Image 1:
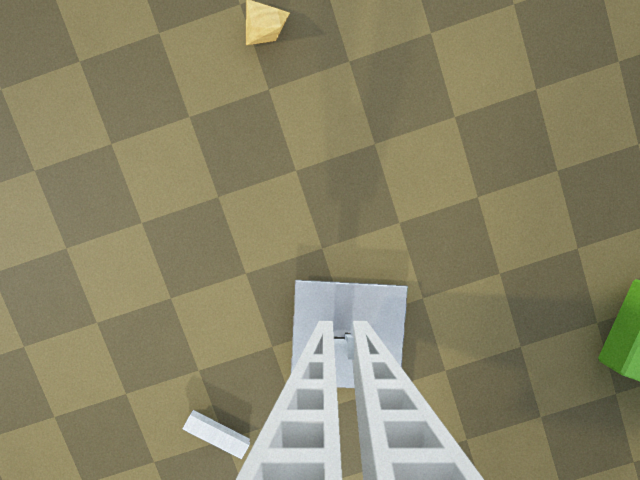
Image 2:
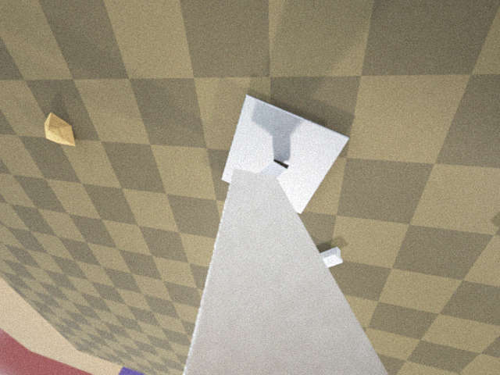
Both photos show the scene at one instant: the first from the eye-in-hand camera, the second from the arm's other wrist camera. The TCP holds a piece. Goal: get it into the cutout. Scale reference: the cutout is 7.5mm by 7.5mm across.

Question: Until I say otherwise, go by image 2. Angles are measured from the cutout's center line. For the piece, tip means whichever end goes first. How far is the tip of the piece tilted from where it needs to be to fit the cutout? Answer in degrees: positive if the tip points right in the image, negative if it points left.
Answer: +17°
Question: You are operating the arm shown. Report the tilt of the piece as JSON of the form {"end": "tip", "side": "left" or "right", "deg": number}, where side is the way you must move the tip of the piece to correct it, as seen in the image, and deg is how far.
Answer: {"end": "tip", "side": "left", "deg": 17}
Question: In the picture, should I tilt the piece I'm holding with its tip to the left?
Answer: Yes
